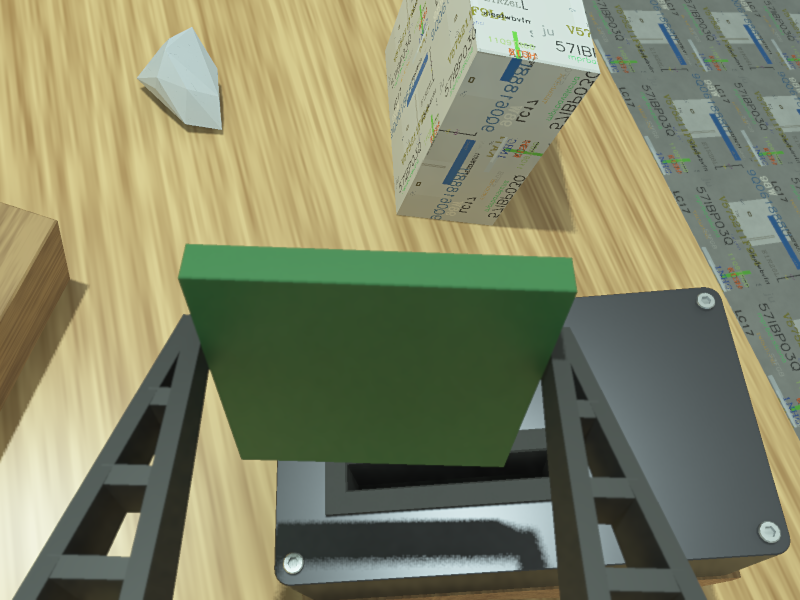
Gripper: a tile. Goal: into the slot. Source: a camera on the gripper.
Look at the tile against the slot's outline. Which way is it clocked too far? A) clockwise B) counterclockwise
A
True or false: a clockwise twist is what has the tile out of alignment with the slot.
True
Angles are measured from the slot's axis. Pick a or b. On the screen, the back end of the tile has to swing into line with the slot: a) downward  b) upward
a
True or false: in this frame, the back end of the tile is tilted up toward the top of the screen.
True
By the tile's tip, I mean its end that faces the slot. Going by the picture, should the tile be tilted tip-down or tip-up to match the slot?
tip-up
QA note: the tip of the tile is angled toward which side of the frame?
Left
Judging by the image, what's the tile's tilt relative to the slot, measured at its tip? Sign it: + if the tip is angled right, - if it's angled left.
-7°
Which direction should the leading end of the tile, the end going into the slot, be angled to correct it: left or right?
right
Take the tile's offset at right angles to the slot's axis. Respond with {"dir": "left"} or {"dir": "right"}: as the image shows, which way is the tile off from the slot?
{"dir": "left"}
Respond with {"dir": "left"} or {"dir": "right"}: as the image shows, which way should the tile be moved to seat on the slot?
{"dir": "right"}
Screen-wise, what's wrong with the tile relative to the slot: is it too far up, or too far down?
It's too far down on the screen.
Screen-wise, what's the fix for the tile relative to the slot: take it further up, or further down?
Take it further up on the screen.
